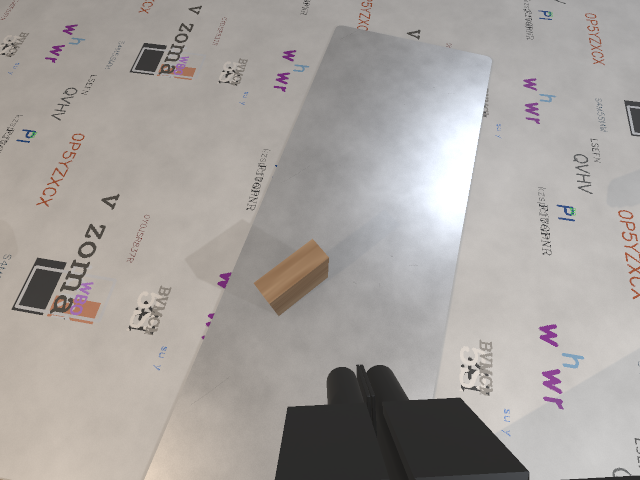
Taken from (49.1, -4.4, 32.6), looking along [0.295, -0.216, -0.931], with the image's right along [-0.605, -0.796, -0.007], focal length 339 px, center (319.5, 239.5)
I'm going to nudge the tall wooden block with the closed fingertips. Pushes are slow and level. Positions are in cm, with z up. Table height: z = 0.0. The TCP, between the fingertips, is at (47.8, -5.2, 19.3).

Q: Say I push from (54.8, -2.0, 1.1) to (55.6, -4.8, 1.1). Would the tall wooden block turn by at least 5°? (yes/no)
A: no
